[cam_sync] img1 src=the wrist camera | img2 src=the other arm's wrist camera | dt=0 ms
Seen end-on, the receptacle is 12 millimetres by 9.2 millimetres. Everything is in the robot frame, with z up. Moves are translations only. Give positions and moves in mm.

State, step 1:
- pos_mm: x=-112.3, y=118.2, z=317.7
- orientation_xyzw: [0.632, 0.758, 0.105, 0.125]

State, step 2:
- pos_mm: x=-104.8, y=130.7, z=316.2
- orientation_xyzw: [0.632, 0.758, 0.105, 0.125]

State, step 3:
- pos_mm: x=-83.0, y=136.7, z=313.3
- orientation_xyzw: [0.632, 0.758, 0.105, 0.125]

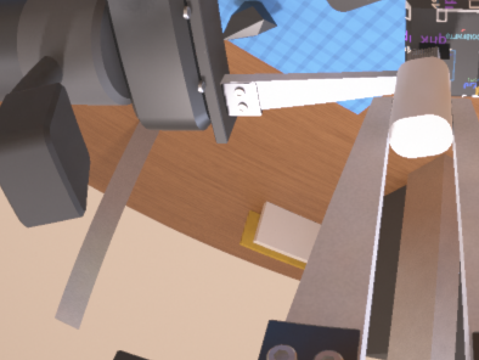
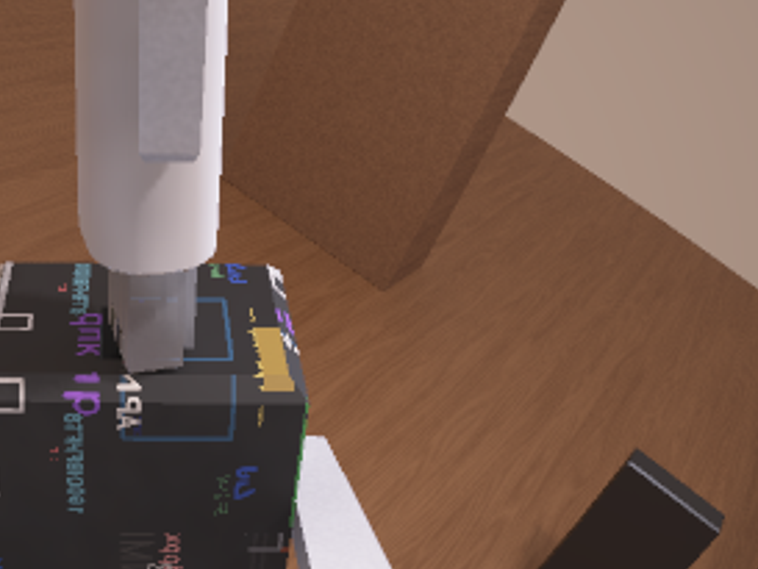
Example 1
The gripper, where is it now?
x=-83.0, y=136.7, z=313.3

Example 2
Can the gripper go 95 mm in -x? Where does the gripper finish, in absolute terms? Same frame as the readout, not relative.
x=-178.0, y=136.7, z=313.3

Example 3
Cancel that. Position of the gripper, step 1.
x=-112.3, y=118.2, z=317.7
